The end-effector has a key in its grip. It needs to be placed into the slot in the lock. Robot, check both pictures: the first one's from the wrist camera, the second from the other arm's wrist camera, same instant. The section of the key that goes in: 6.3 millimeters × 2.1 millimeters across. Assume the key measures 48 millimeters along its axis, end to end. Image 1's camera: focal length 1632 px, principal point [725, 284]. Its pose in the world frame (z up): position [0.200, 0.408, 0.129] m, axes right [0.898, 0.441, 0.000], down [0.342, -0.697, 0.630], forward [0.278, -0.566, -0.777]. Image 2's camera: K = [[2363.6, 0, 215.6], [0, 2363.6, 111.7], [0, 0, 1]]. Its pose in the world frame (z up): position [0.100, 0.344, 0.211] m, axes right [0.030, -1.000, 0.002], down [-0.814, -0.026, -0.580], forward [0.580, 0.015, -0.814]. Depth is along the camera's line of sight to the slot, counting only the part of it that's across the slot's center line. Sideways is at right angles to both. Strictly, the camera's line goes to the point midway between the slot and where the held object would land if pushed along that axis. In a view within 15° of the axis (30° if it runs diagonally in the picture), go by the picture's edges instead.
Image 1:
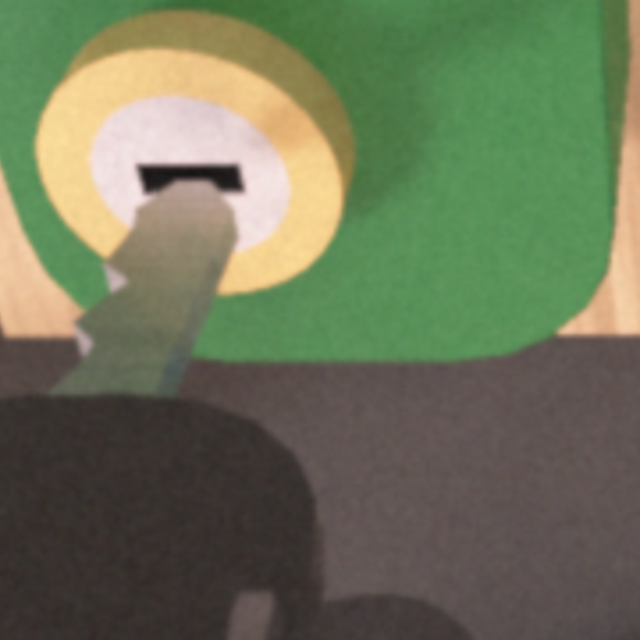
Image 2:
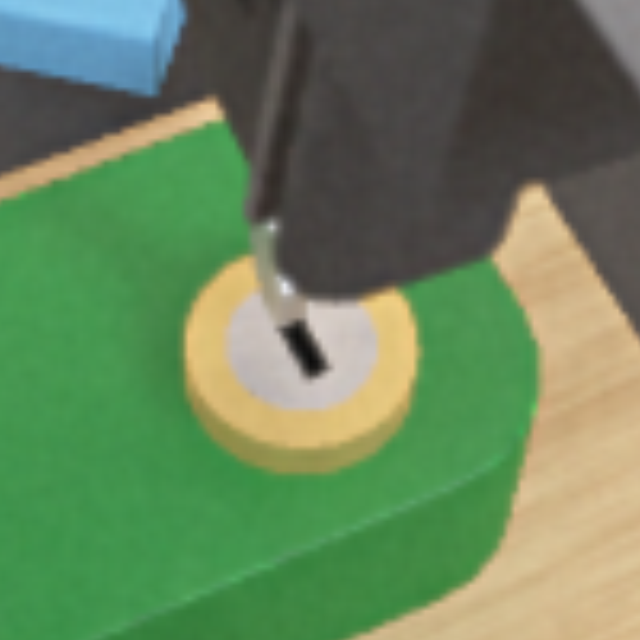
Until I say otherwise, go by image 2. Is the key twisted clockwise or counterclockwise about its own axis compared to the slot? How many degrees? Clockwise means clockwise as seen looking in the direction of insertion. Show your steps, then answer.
Across its tip, its midline runs from [271, 318] to [294, 308]
Matched to the slot, that would run from [271, 318] to [294, 308]
So it's rolled about 0°
=> 0 deg
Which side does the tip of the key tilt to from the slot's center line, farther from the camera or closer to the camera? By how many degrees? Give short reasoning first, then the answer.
Tip at [283, 313]
30 mm back along its center line: [271, 98]
If it were straight, that would be at [293, 92]
The difference has a component of 6.6 px closer to the camera
At about 11.65 px/mm, that's 6.6 / 11.65 = 0.6 mm
Its rear end leans asin(0.6 / 30) = 1° that way, so its tip points farther from the camera
=> 1 deg farther
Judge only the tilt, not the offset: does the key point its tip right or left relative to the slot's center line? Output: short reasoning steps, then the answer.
Tip at [283, 313]
30 mm back along its center line: [271, 98]
If it were straight, that would be at [293, 92]
The difference has a component of 21.8 px left
At about 14.39 px/mm, that's 21.8 / 14.39 = 1.5 mm
Its rear end leans asin(1.5 / 30) = 3° that way, so its tip points right
=> right
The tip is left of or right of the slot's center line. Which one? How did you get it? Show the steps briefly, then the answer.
Tip at [283, 313], slot at [301, 343]
Gap along the axis ≈ 3.4 mm
Pushed straight in, it lands at [281, 334]
Its miss has a component of 20.3 px left
Scale that way ≈ 12.36 px/mm
Offset = 20.3 / 12.36 = 1.6 mm
=> left
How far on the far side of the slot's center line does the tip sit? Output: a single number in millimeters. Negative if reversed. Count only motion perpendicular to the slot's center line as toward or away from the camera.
0.7
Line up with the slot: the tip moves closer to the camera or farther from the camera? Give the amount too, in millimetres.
0.7 mm closer
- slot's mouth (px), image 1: [191, 178]
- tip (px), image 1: [196, 195]
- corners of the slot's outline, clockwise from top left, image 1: [134, 162], [239, 162], [247, 193], [143, 194]
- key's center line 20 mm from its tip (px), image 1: [97, 408]
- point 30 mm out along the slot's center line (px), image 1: [35, 534]
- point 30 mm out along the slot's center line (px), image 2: [315, 130]
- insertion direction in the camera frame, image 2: [0.00, 0.58, 0.81]
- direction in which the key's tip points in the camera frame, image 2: [0.05, 0.57, 0.82]
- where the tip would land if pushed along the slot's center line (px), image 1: [210, 164]
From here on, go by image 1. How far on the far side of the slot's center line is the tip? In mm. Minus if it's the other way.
-1.7
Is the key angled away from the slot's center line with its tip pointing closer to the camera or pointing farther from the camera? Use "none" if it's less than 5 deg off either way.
none
